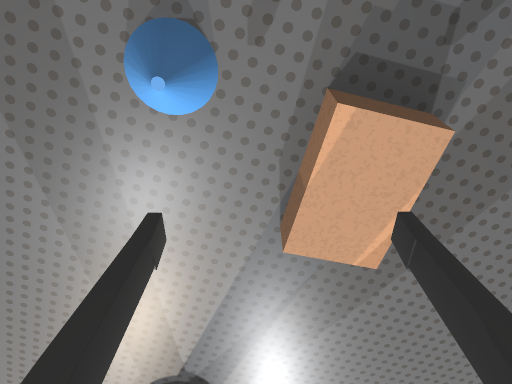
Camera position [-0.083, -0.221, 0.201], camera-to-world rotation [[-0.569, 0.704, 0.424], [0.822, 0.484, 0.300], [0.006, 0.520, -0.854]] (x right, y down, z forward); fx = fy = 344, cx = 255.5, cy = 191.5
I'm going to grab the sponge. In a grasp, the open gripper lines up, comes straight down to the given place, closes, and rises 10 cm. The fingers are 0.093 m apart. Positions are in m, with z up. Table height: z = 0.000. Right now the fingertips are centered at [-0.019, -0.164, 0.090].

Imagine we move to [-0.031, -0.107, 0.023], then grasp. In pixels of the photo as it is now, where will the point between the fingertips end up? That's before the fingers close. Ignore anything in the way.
[359, 189]

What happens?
It's held firmly, and lifts cleanly.

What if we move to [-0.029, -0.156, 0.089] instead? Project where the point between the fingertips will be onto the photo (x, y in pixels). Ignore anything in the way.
[309, 218]

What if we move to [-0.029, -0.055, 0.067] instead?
[447, 279]

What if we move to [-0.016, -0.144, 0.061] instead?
[303, 213]

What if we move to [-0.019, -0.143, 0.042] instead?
[305, 190]
